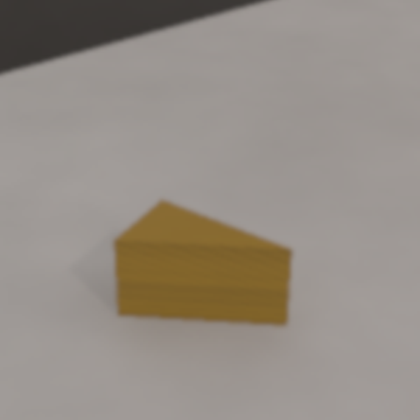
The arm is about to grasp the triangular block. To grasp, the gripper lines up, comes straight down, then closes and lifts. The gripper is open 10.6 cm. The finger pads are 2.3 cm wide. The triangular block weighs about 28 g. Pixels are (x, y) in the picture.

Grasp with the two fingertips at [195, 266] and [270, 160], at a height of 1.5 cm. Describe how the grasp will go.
A finger hits the triangular block on the way in.
